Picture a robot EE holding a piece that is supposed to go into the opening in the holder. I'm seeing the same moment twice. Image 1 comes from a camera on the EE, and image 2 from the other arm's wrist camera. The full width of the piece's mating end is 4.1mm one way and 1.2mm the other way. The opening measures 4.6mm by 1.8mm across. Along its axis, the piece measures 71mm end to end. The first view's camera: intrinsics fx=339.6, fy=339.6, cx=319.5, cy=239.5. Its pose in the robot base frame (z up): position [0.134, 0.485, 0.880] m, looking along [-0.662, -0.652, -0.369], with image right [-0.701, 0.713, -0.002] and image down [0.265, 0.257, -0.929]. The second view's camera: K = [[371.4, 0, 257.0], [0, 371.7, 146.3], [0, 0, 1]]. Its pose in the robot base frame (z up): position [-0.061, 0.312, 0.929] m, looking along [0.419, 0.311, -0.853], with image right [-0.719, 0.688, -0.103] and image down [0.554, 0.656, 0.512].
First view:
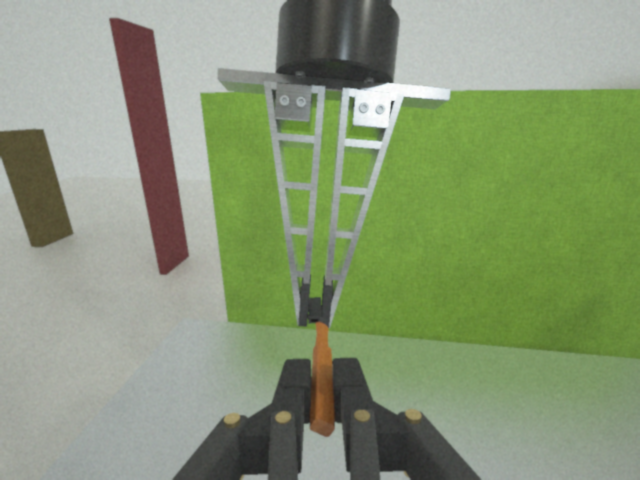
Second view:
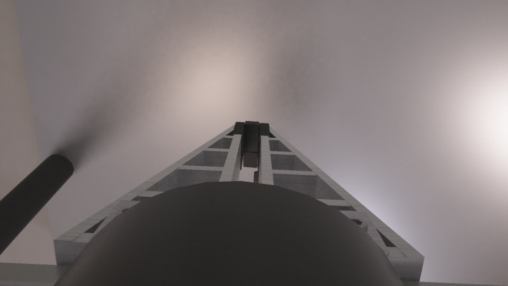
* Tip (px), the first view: (322, 318)
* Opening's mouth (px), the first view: (314, 320)
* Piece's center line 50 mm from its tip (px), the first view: (322, 384)
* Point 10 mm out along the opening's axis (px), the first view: (314, 330)
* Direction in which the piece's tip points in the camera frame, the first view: [0.01, -0.28, 0.96]
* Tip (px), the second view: (257, 171)
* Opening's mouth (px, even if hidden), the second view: (250, 165)
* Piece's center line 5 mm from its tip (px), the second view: (257, 179)
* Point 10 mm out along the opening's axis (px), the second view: (250, 182)
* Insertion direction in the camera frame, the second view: [0.03, -0.90, -0.44]
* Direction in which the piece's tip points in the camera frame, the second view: [0.04, -0.90, -0.44]
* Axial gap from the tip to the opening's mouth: 2 mm
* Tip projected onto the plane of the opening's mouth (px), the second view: (257, 168)
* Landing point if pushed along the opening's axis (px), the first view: (322, 317)

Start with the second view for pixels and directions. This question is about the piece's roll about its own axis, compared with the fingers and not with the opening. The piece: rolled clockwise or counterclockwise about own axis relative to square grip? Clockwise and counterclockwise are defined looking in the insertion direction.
Clockwise

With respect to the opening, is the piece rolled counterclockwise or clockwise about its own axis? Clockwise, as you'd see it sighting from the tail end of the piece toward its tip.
Clockwise

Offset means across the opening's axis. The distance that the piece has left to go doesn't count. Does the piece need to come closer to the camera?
No.

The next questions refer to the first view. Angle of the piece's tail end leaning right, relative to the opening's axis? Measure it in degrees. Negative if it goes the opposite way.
-1

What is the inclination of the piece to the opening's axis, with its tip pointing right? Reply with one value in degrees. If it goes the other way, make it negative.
1
